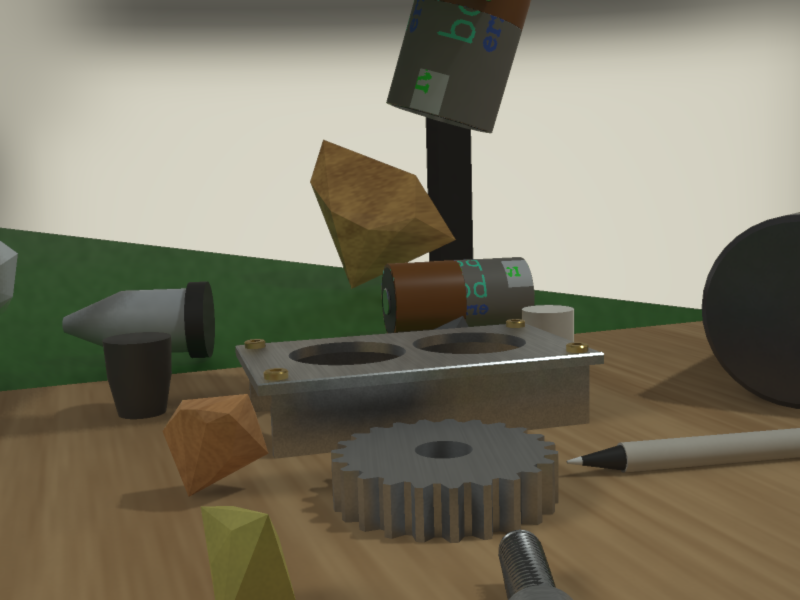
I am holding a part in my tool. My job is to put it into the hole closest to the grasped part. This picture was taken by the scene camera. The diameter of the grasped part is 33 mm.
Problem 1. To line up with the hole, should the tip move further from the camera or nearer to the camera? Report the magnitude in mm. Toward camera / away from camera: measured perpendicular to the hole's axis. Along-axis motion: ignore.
5.0 mm nearer

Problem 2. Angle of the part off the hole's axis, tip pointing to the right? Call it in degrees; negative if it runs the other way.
-17

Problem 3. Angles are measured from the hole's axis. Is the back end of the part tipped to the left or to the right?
right

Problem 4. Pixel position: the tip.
(438, 119)

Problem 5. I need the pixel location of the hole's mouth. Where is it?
(469, 342)

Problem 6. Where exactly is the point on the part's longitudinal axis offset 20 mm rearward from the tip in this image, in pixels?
(457, 52)

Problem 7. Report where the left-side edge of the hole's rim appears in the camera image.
(412, 343)

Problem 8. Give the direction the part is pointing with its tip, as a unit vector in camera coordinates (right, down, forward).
[-0.27, 0.95, 0.16]

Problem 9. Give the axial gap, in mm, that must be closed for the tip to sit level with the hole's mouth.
67.2 mm

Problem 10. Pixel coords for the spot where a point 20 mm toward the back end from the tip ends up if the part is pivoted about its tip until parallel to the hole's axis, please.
(437, 50)

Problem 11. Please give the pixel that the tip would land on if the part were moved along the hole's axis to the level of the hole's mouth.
(443, 340)

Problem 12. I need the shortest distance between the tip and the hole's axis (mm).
9.2
